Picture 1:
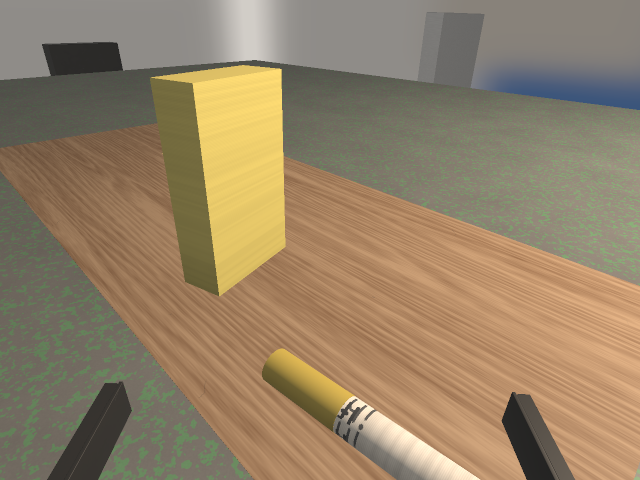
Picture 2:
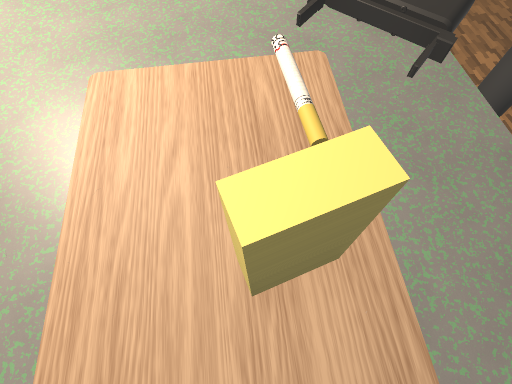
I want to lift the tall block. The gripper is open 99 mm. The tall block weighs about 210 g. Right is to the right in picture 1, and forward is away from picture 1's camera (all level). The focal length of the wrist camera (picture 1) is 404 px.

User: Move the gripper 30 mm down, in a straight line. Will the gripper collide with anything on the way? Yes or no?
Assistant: Yes
